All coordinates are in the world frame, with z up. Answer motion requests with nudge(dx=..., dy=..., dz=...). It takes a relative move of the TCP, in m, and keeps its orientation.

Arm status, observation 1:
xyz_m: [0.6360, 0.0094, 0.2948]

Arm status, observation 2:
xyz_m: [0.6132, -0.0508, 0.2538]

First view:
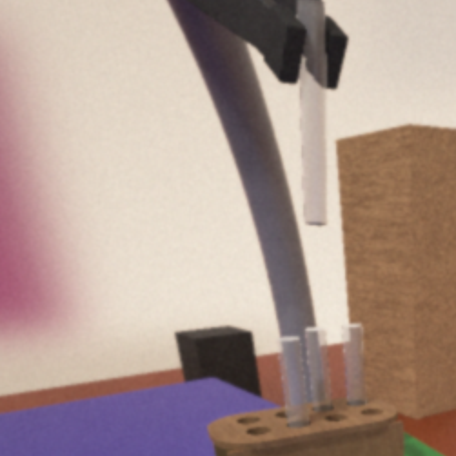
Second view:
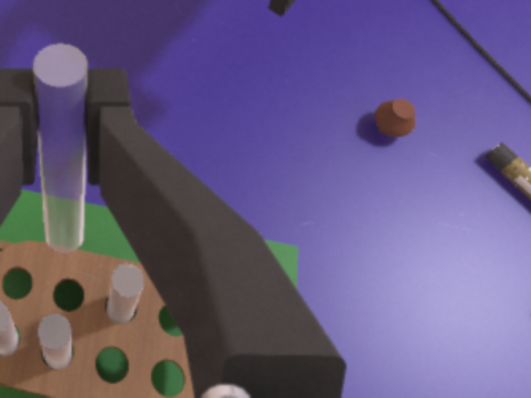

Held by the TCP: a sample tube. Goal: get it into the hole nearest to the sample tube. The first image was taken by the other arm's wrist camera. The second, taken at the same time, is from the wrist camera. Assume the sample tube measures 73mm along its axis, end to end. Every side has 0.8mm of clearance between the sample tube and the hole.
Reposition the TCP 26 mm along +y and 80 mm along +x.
nudge(dx=0.0800, dy=0.0260, dz=0.0000)

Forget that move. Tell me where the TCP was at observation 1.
[0.6360, 0.0094, 0.2948]
